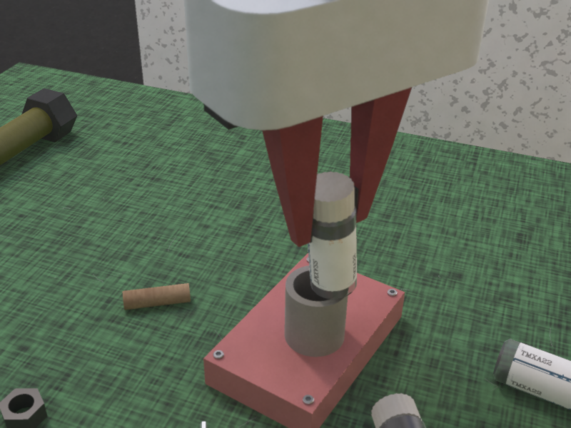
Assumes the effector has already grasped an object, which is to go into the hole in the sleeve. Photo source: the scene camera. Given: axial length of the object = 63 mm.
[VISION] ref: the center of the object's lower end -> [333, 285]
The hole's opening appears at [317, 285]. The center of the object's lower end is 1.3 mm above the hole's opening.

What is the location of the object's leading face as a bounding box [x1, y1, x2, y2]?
[314, 271, 352, 298]
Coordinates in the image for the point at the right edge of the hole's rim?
[341, 286]
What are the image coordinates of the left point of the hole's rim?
[293, 283]
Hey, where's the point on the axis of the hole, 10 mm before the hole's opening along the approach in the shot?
[317, 269]
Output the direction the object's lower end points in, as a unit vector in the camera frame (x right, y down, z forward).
[0.07, 0.77, 0.64]
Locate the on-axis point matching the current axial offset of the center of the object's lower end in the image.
[317, 283]
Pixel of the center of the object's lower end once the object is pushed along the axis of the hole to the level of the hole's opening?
[333, 287]
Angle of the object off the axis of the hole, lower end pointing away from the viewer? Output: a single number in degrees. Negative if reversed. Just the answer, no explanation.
5
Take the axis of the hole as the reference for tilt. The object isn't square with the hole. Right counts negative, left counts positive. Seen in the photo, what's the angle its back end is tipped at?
5°
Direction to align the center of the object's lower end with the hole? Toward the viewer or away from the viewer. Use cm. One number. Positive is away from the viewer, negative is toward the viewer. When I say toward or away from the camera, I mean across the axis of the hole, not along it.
0.06
